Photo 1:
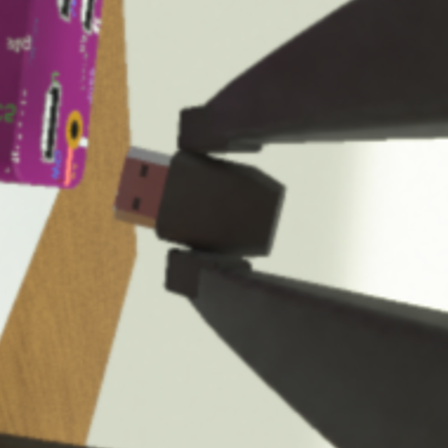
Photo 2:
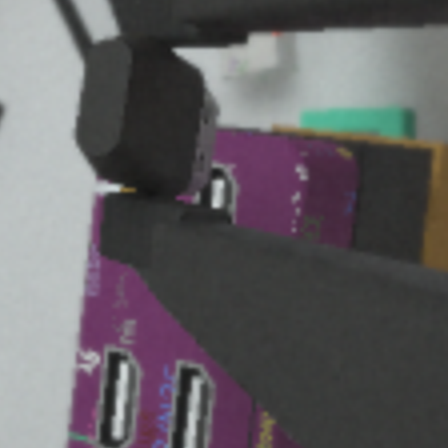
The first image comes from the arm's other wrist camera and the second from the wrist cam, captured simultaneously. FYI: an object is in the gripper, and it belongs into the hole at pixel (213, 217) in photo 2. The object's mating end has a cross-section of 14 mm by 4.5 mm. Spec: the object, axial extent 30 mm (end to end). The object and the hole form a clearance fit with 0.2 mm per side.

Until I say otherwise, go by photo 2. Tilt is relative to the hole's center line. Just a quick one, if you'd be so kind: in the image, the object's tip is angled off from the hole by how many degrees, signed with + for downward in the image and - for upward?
+8.7°
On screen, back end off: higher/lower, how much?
Higher, 8.7°
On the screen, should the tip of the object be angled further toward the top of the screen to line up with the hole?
Yes
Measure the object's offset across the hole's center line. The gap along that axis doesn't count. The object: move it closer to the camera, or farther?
Farther
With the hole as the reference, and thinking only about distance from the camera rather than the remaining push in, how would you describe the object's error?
Closer to the camera than the target
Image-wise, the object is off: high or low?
High
